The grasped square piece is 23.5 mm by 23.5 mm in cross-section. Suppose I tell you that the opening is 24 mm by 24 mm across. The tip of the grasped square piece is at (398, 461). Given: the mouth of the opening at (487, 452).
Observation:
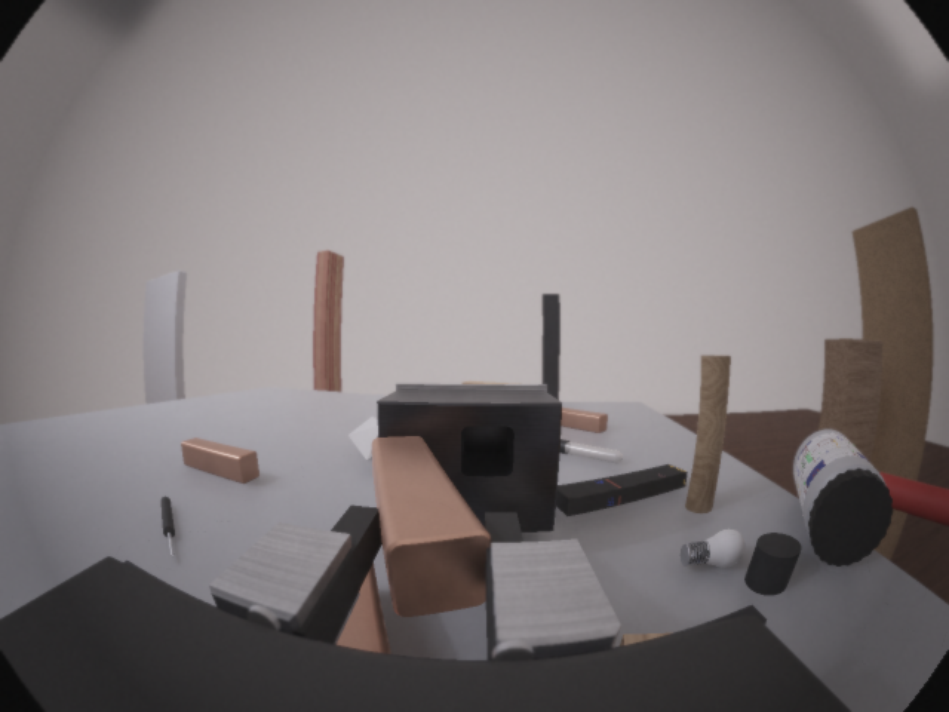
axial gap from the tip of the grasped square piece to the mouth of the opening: 6 mm
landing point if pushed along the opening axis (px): (401, 457)
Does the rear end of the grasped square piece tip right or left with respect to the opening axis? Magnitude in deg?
18° right
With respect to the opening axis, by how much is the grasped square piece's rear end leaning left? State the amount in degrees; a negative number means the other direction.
-18
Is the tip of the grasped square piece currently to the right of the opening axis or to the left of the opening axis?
left
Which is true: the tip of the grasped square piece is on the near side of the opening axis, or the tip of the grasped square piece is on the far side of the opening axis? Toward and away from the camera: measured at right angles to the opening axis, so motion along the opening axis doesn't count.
far side
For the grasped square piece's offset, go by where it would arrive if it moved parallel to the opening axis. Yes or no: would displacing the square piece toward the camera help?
Yes
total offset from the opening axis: 40 mm
